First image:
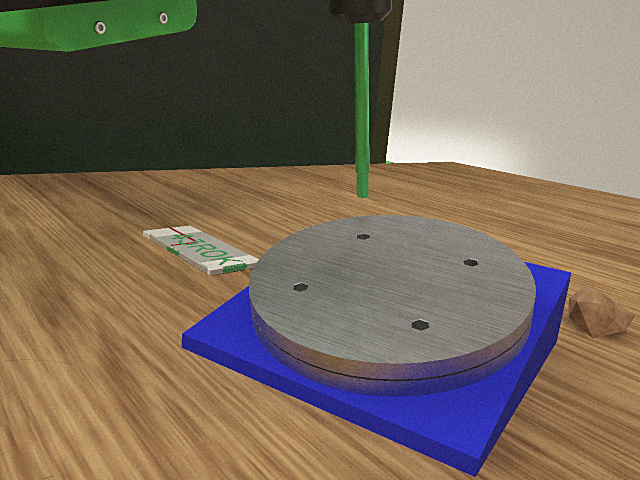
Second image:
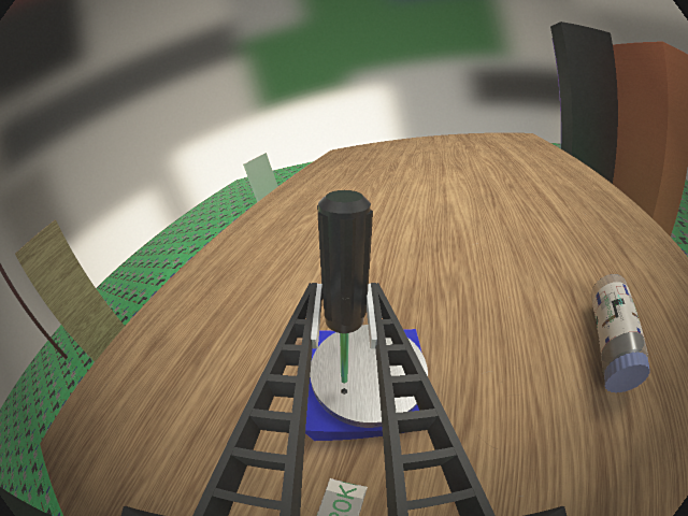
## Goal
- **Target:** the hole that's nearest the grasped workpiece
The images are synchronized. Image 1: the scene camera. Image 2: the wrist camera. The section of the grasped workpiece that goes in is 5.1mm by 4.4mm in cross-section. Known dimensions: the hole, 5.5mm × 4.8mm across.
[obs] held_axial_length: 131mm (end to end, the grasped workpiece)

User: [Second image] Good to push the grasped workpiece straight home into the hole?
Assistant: Yes. It's lined up and straight, so push it straight in.

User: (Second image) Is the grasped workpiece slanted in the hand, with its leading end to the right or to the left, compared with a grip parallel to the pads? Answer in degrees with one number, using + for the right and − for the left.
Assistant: 0

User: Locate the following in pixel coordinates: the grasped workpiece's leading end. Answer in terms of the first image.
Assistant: (362, 196)

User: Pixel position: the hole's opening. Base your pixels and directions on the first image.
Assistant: (363, 236)

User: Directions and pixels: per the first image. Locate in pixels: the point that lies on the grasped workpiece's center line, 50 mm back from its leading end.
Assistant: (361, 58)

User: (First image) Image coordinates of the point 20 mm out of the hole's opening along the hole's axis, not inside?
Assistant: (362, 188)

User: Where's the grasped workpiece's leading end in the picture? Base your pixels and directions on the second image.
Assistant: (344, 380)

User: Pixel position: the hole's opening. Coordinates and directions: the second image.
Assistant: (344, 391)

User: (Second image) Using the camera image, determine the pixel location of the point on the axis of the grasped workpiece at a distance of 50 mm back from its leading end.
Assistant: (344, 336)

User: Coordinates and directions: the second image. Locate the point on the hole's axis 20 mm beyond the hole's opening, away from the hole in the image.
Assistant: (344, 378)

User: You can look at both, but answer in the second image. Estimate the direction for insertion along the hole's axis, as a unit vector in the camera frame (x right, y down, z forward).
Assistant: [0.00, 0.83, 0.55]

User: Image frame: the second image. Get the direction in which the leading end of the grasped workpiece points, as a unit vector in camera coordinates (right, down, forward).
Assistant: [0.00, 0.84, 0.55]

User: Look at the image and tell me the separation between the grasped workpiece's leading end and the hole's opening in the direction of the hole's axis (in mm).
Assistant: 16.8 mm

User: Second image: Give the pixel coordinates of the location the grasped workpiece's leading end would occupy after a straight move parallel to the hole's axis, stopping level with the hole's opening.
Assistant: (344, 391)

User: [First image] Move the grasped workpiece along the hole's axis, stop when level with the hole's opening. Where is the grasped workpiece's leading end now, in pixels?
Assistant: (363, 236)
